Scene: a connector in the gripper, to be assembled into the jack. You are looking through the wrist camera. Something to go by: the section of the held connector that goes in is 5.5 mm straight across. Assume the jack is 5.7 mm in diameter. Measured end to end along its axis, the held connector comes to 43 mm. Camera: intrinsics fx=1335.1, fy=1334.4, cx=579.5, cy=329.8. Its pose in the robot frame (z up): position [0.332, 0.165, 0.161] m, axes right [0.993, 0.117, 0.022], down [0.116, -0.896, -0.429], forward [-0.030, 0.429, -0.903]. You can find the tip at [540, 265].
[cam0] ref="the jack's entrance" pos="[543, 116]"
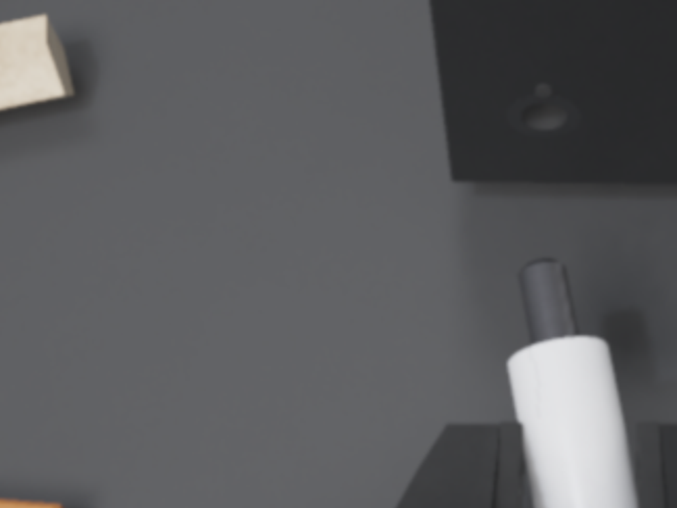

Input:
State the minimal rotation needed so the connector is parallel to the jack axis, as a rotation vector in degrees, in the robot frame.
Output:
[-6, -1, -11]
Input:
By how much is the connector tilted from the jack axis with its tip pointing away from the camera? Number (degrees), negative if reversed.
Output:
-6
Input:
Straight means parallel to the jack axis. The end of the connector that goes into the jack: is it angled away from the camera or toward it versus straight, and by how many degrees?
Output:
Toward the camera, 6°
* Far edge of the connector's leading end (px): [540, 271]
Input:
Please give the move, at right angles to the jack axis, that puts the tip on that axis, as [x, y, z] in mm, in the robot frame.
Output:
[0.1, 0.0, -4.6]
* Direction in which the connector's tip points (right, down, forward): [-0.19, -0.93, 0.32]
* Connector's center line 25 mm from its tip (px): [581, 478]
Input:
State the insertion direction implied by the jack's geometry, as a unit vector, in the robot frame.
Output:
[-0.12, 0.99, 0.00]
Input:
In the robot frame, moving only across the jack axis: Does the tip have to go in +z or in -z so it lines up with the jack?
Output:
-z
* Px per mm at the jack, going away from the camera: 4.6
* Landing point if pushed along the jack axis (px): [542, 94]
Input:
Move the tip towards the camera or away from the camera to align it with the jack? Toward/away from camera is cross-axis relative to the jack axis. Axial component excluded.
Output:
Away
